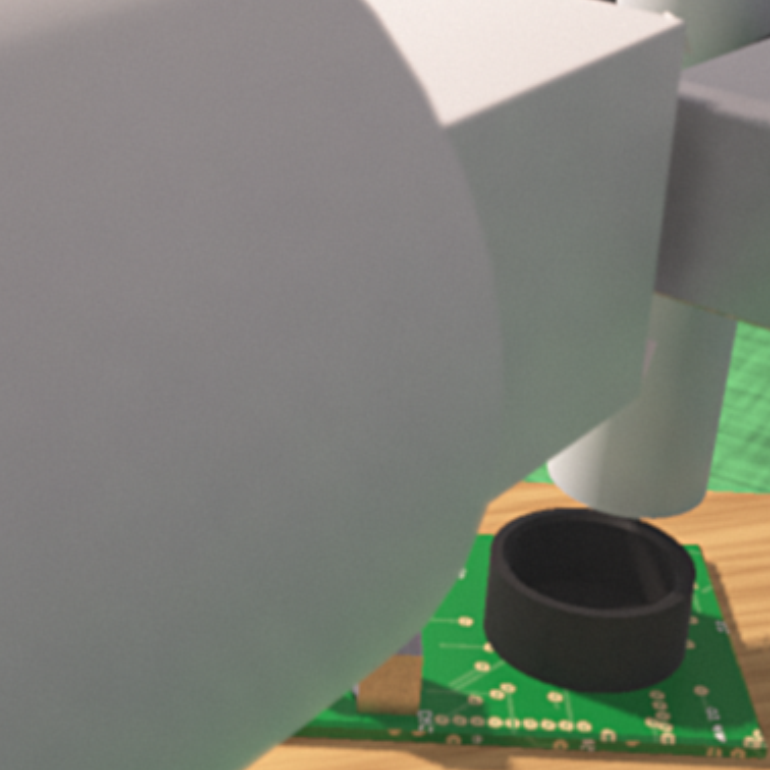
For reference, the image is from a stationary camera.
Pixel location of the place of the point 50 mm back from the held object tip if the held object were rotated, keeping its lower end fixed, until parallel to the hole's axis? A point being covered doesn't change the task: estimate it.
[671, 120]
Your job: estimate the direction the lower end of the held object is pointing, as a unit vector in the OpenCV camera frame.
[-0.08, 0.92, 0.39]
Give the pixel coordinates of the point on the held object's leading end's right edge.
[706, 490]
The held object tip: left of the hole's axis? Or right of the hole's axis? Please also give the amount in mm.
right, 3.1 mm
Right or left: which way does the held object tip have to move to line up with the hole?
left
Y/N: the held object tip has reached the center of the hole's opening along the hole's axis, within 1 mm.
no
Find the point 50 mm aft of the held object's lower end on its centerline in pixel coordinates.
[686, 124]
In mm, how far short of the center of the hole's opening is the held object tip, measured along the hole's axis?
8.4 mm
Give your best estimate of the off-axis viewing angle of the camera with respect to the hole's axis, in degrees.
59°
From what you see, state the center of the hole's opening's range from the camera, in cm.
26.9 cm
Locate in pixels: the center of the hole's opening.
[592, 559]
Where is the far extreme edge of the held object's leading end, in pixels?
[631, 438]
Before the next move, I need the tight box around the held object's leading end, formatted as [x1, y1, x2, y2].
[548, 436, 706, 518]
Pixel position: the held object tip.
[627, 476]
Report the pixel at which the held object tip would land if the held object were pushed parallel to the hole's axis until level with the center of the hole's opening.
[620, 531]
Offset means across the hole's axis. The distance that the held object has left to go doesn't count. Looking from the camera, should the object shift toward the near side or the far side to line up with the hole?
Near side
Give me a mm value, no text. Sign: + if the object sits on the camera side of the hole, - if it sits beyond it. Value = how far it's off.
-8.2
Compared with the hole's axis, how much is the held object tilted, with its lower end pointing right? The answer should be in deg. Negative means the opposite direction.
-2
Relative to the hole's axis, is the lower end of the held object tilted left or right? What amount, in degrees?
left, 2°
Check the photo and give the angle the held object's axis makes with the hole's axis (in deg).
2°
